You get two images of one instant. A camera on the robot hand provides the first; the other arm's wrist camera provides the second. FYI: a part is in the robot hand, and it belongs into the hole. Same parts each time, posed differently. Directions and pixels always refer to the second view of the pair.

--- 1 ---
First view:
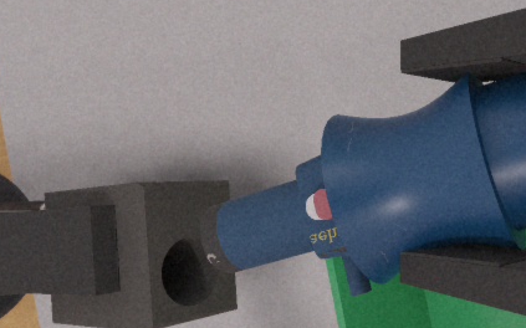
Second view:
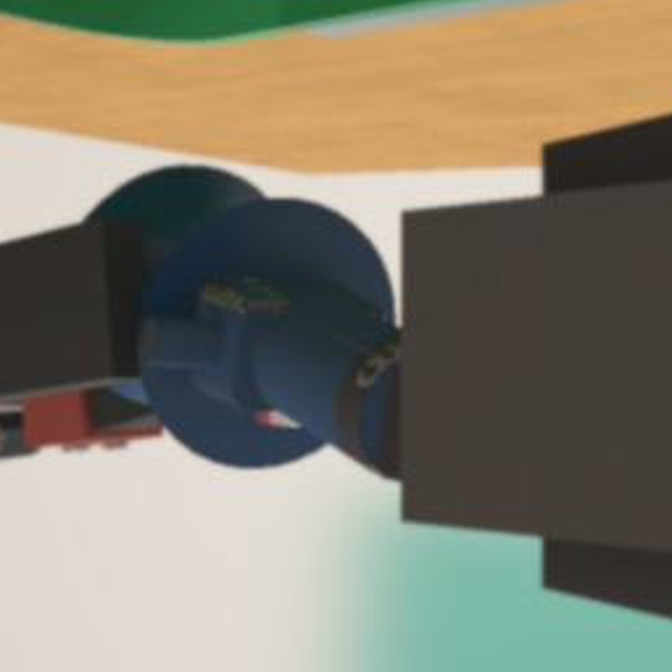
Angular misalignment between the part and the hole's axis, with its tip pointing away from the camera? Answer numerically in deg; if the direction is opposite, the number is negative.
-11

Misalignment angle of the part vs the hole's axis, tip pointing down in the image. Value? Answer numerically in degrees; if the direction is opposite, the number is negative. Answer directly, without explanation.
15

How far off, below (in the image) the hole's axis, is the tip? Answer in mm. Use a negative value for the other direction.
4

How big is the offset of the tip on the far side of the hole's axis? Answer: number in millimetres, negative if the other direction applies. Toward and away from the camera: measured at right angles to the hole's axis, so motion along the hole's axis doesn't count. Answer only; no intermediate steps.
7
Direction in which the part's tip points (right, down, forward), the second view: [0.60, 0.26, -0.76]

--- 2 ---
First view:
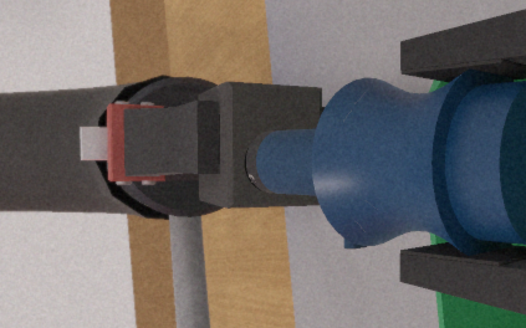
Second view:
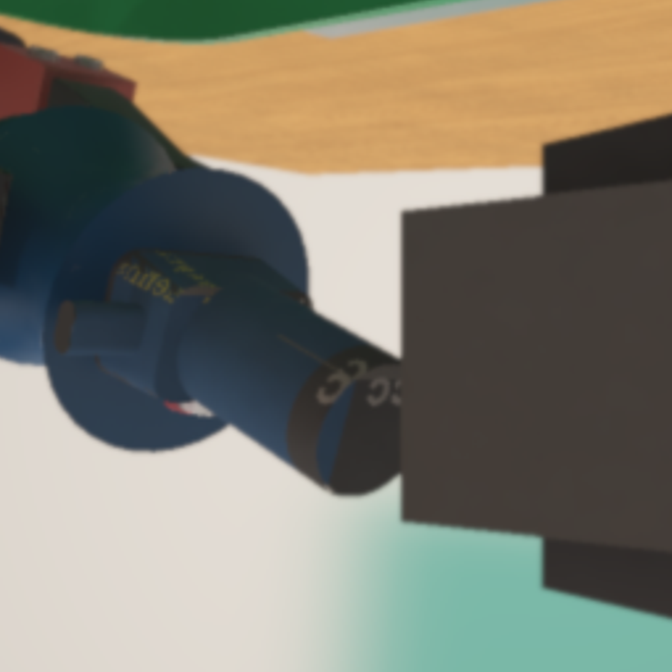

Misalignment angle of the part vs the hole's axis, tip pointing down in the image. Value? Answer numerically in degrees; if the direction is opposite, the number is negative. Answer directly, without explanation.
21

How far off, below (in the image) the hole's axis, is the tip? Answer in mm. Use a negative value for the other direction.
5

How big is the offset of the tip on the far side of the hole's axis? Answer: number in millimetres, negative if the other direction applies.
1
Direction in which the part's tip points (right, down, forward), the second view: [0.71, 0.37, -0.60]

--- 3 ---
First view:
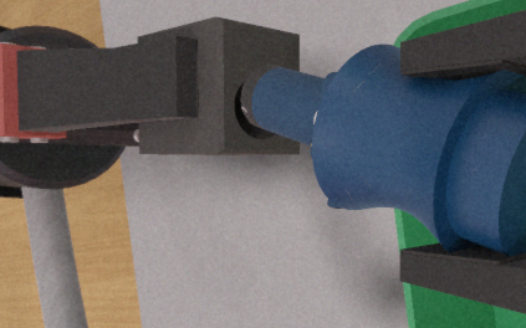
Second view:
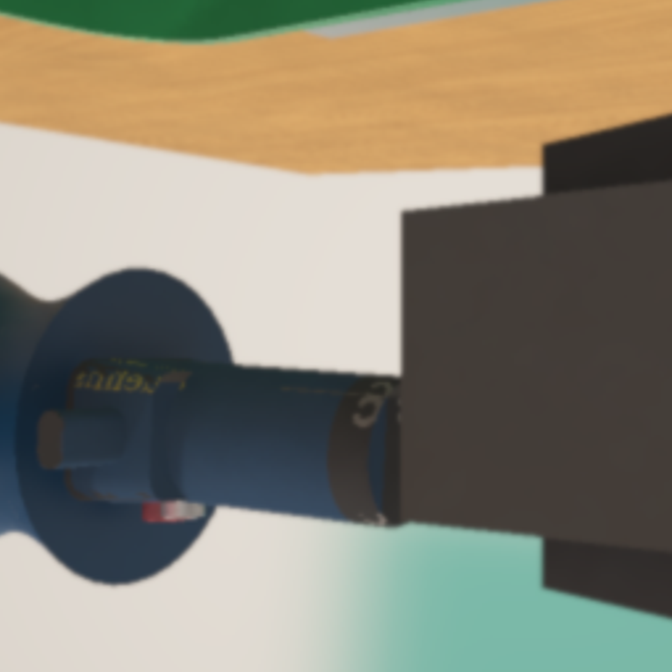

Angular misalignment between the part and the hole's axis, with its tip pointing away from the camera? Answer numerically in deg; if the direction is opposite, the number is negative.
15

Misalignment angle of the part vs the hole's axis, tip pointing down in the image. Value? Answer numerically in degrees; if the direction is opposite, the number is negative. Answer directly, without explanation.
2

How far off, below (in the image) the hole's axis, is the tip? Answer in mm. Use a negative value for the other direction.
7

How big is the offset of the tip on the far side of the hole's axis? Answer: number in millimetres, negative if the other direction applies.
2
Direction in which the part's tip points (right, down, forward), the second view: [0.91, 0.06, -0.42]
